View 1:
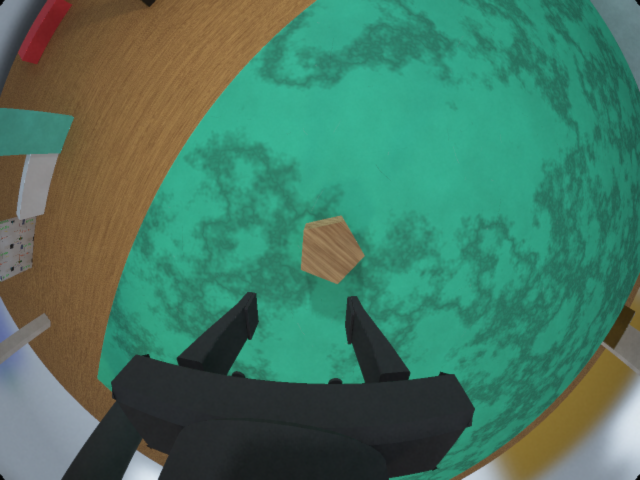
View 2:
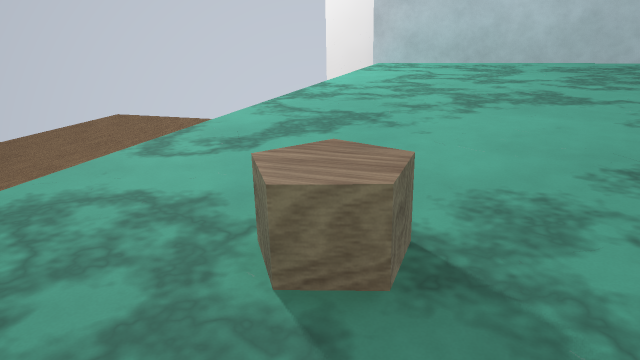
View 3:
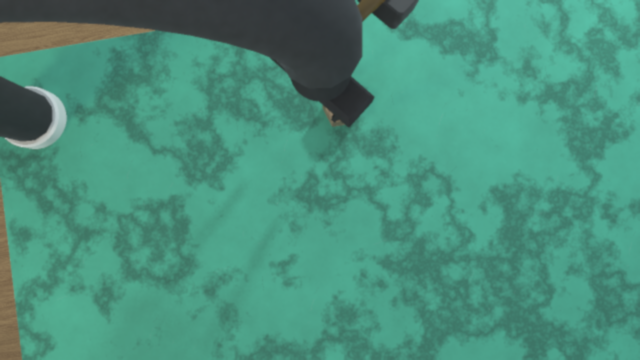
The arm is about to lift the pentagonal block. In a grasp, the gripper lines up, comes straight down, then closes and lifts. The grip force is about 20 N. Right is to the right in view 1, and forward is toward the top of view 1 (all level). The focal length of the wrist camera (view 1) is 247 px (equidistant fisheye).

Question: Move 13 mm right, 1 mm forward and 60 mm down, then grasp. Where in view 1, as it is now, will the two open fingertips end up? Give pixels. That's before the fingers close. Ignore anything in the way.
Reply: [288, 272] and [354, 274]

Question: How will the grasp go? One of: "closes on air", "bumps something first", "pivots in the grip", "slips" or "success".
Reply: success

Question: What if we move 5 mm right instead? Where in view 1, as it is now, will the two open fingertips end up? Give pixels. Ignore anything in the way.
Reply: [265, 308] and [354, 311]

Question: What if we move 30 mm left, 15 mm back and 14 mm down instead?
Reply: [225, 313] and [301, 318]
